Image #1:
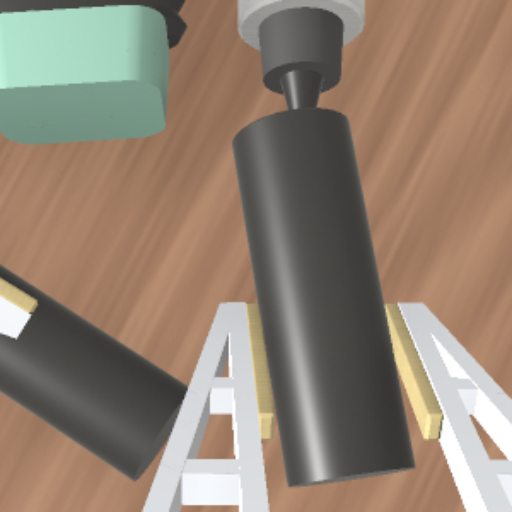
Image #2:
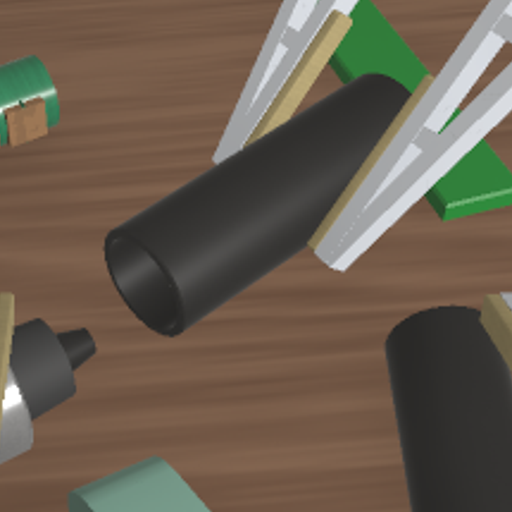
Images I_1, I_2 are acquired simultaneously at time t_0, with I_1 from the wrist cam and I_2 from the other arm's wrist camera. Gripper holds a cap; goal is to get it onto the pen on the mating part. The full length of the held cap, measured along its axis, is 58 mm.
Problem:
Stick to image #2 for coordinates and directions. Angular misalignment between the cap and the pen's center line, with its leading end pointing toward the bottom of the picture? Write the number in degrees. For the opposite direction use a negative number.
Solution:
7

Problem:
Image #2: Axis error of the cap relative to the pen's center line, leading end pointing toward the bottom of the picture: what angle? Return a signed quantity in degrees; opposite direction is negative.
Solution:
7

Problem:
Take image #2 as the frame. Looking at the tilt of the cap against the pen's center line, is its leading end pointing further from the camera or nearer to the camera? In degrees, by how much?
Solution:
nearer, 5 deg

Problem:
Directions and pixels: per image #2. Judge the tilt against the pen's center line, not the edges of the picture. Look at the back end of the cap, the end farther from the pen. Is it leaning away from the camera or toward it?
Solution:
Away

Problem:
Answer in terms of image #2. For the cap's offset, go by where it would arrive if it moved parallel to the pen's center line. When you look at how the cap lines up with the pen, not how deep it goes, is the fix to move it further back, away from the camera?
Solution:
Yes

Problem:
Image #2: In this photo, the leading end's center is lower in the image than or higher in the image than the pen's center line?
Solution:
higher
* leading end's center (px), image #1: x=290, y=133
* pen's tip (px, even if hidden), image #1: x=302, y=113
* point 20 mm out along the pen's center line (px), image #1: x=304, y=219
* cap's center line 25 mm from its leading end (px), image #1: x=315, y=276
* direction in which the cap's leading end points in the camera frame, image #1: [-0.14, -0.97, 0.21]
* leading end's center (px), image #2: x=142, y=284
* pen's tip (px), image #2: x=89, y=340
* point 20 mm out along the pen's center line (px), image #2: x=189, y=292
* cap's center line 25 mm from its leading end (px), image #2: x=255, y=210
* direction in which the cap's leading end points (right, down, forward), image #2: [-0.78, 0.50, -0.38]
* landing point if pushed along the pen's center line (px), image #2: x=96, y=306
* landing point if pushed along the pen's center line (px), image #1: x=289, y=85
